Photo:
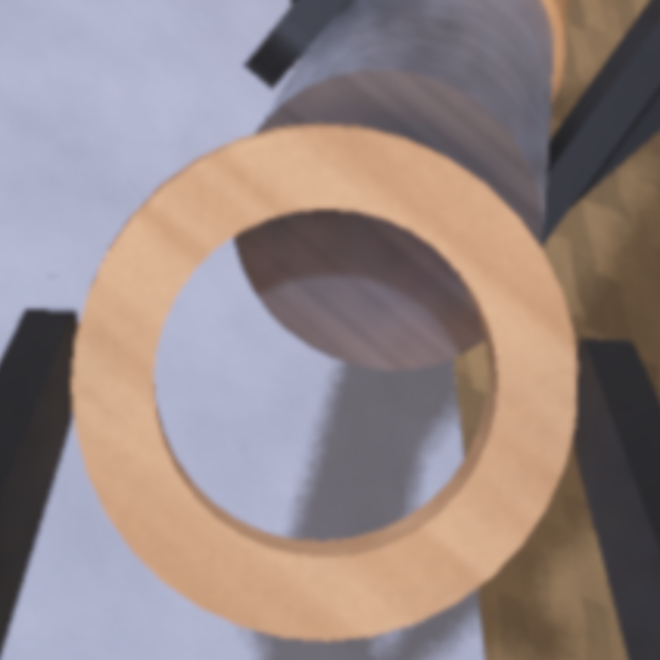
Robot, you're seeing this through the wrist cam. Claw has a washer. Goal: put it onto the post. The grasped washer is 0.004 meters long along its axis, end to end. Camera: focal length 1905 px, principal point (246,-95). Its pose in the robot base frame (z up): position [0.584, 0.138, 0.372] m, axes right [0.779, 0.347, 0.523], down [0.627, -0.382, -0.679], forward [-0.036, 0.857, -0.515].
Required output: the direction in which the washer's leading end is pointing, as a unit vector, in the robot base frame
[-0.03, 0.82, -0.57]
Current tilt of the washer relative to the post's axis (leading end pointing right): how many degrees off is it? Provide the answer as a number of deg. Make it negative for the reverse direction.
-8
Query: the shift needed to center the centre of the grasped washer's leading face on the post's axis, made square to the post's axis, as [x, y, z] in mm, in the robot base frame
[-2.4, 2.7, 8.5]
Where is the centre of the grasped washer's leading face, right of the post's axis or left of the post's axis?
left
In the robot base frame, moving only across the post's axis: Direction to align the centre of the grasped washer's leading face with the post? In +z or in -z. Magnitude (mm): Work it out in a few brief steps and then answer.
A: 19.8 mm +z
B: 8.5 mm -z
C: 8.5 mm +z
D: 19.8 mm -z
Move right ≈ 1.0 mm, along [0.93, 0.11, 0.34]
Move away from the camera ≈ -9.2 mm, along [0.36, -0.28, -0.89]
z: 1.0 × 0.34 + -9.2 × -0.89 = 8.5 mm
=> C
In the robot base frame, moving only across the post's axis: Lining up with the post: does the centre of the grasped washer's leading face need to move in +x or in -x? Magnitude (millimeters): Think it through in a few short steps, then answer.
Move right ≈ 1.0 mm, along [0.93, 0.11, 0.34]
Move away from the camera ≈ -9.2 mm, along [0.36, -0.28, -0.89]
x: 1.0 × 0.93 + -9.2 × 0.36 = -2.4 mm
=> 2.4 mm -x
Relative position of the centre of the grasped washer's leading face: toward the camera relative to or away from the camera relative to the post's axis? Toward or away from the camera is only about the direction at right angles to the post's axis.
away
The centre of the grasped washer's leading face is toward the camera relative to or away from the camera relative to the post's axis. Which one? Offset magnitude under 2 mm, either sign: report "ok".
away
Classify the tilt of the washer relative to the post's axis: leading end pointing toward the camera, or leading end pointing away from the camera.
away
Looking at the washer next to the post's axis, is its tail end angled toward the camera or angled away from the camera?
toward
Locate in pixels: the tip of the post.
(384,221)
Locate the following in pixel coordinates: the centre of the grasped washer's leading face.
(321,371)
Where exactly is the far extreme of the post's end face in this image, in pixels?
(338,360)
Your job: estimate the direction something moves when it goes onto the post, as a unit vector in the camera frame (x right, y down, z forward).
[0.17, -0.16, 0.97]
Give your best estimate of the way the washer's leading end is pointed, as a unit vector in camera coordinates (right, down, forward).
[-0.04, 0.05, 1.00]
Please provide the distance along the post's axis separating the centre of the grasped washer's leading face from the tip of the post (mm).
10.1
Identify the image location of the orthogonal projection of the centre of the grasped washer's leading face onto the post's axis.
(370,265)
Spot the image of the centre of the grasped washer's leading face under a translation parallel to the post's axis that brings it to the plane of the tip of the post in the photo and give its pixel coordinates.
(338,320)
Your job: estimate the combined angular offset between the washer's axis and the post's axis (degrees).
17
